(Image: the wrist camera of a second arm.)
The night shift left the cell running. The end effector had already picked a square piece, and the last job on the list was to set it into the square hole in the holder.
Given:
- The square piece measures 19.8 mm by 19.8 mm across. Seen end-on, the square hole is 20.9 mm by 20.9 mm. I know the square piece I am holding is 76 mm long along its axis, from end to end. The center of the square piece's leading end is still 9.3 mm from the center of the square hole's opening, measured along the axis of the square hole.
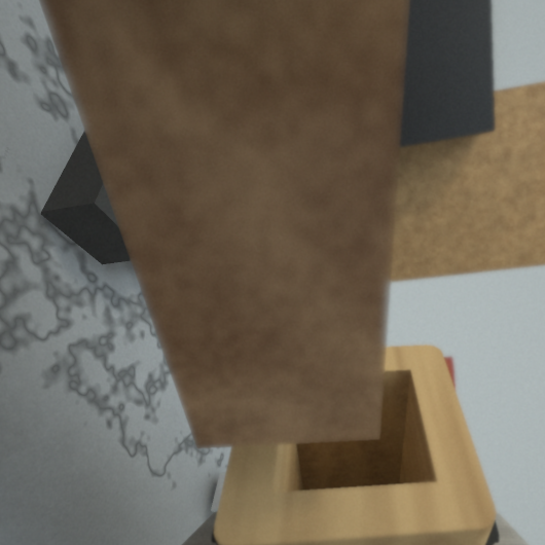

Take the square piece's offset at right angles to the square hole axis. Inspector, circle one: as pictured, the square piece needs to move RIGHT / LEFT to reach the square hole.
Right

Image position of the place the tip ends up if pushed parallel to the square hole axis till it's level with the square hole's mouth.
(301, 430)

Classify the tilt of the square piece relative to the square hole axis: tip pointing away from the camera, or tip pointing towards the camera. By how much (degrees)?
towards, 1.1°

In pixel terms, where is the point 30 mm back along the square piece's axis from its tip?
(267, 133)

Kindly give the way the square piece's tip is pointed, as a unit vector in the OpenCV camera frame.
[-0.02, 0.80, 0.60]

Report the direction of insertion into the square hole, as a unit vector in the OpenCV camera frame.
[-0.01, 0.79, 0.61]

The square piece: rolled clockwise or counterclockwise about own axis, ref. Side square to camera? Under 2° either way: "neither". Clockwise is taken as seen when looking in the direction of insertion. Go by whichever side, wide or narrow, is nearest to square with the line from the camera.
clockwise

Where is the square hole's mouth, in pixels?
(351, 422)

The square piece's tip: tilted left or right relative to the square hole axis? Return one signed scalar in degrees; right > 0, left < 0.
-1.1

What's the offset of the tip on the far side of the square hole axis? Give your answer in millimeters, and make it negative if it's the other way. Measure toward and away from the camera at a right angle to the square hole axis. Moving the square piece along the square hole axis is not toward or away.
-0.5

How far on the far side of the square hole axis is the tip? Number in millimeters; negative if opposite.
-0.5

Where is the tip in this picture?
(295, 384)

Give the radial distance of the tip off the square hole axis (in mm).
7.3 mm
